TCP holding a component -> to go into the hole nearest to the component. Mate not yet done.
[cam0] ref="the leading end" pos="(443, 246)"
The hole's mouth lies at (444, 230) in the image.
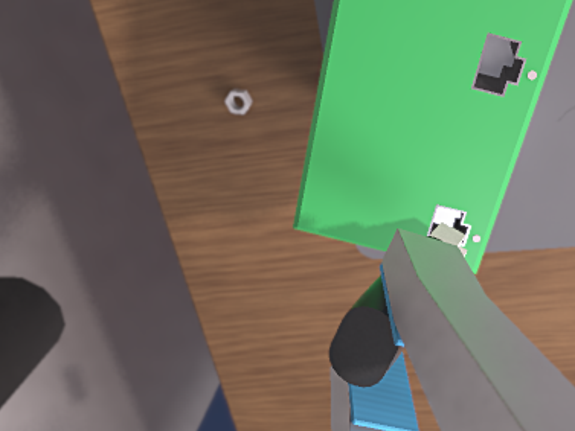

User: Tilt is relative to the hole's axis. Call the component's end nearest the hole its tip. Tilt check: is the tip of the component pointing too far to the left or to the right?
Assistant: right
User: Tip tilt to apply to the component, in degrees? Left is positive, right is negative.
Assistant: +16°
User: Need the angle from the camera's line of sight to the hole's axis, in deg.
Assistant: 27°
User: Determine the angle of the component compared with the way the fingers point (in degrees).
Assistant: 30°
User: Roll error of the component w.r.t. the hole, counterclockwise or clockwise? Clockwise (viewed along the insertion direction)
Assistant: Clockwise
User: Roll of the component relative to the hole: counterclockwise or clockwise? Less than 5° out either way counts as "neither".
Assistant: Clockwise
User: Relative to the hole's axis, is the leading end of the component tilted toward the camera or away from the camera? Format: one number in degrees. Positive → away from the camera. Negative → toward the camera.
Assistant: 6
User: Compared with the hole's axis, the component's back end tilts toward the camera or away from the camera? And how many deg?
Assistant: Toward, 6°
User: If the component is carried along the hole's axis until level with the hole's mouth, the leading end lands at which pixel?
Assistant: (444, 230)
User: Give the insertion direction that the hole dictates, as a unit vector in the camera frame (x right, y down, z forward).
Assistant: [0.09, -0.48, 0.87]
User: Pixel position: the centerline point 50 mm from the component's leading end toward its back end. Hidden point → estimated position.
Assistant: (364, 346)
